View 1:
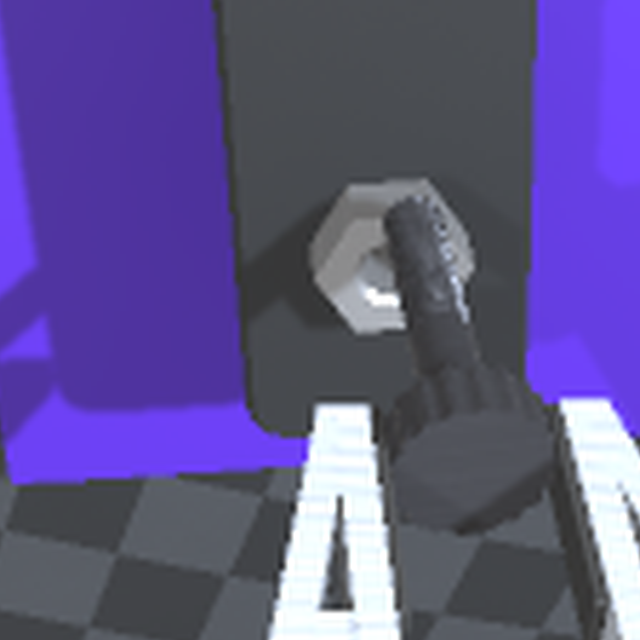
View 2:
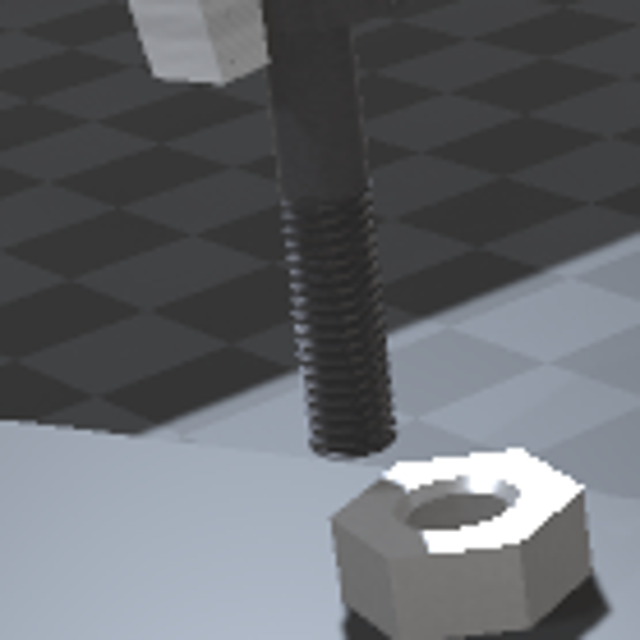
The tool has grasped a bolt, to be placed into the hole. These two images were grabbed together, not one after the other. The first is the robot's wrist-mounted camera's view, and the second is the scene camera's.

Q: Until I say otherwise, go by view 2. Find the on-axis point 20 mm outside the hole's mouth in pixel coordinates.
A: (416, 212)
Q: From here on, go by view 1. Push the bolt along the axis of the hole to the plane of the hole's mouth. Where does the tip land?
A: (408, 204)
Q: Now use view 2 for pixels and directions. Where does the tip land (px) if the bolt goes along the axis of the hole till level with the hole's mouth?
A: (358, 478)
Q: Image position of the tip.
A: (353, 442)
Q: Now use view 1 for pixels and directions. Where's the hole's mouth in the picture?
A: (394, 274)
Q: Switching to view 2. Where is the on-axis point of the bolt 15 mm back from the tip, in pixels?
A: (329, 228)
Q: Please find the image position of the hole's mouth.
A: (456, 502)
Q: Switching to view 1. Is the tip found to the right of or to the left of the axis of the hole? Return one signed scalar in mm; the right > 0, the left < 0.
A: 3
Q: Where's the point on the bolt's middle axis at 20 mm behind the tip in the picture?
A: (444, 352)
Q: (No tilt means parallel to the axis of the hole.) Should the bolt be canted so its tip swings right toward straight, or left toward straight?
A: Right
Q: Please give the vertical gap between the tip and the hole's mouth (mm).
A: 3
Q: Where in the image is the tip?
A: (411, 219)
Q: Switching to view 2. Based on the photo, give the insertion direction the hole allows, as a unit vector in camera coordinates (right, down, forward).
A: [0.10, 0.96, 0.26]
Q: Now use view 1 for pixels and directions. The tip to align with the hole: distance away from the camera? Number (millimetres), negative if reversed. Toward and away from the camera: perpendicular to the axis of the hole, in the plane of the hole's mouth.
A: 8
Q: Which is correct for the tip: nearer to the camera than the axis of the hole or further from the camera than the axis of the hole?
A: Nearer
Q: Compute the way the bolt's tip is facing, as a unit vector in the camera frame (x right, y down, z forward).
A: [-0.04, -0.51, 0.86]
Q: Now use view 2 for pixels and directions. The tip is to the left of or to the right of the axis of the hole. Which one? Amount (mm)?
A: 6 mm left
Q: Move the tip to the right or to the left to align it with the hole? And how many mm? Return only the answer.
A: 6 mm right
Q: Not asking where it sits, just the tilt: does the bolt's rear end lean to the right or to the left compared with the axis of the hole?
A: Right
